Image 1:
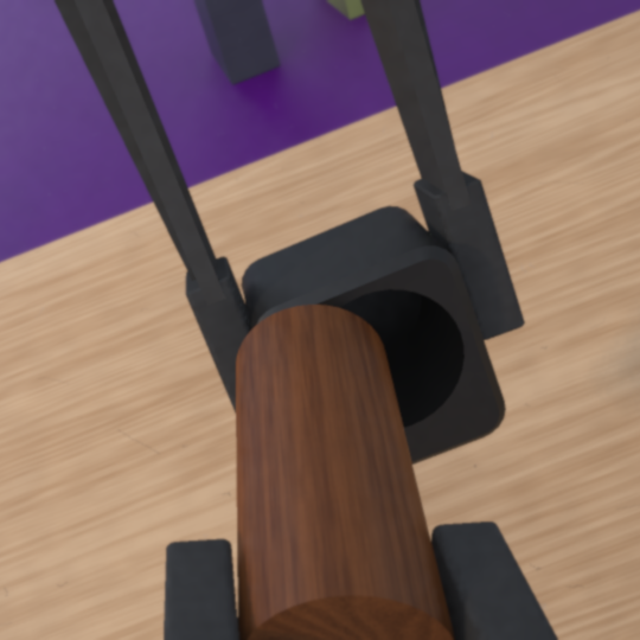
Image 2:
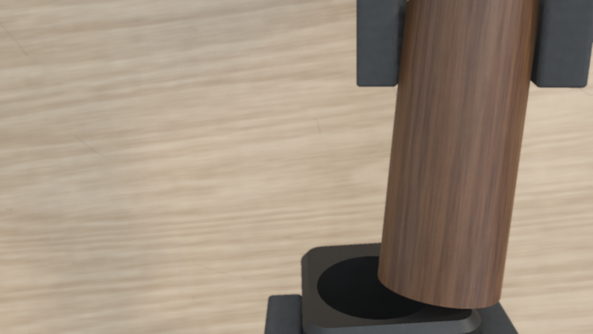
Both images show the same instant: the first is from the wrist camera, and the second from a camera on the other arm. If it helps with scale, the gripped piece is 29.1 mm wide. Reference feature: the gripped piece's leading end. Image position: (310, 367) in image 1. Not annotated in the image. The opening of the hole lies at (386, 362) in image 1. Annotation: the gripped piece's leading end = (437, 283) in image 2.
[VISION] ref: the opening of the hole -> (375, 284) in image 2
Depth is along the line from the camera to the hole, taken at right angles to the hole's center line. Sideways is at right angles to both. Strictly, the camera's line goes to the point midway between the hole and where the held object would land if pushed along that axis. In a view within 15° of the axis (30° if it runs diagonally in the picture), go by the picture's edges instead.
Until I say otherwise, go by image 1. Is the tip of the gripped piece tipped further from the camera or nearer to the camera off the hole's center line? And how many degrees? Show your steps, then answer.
Tip at (310, 367)
50 mm back along its center line: (335, 569)
If it were straight, that would be at (364, 511)
The difference has a component of 48.0 px further from the camera
At about 5.78 px/mm, that's 48.0 / 5.78 = 8.3 mm
Its tail end leans asin(8.3 / 50) = 10° that way, so its tip points nearer to the camera
=> nearer, 10°
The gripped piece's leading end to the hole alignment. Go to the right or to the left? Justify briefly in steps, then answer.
Tip at (310, 367), hole at (386, 362)
Gap along the axis ≈ 3.4 mm
Pushed straight in, it lands at (307, 360)
Its miss has a component of 70.6 px to the left
Scale that way ≈ 5.09 px/mm
Offset = 70.6 / 5.09 = 13.9 mm
=> right
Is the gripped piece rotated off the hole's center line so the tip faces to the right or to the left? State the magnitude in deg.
right, 9°
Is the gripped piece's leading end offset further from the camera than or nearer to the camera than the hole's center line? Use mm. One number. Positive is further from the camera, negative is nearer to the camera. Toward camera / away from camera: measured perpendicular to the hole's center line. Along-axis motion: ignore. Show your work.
Image 1: tip at (310, 367), hole at (386, 362)
Image 2: tip at (437, 283), hole at (375, 284)
Let g be the gap along the axis, d the offset away from image 1's camera, and s the offset to the right in image 1
s ≈ -13.9 mm
In image 1 it looks -6.2 mm out along the axis: 0.46 g + 0.88 d + 0.07 s = -6.2
In image 2 it looks 0.5 mm out along the axis: 0.85 g + 0.51 d - 0.1 s = 0.5
Solving: g = 3.7 mm, d = -7.9 mm
=> -7.9
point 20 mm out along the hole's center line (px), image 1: (413, 408)
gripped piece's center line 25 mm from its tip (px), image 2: (449, 183)
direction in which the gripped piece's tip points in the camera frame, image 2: [-0.08, 0.99, 0.12]
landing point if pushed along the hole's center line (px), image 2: (436, 295)
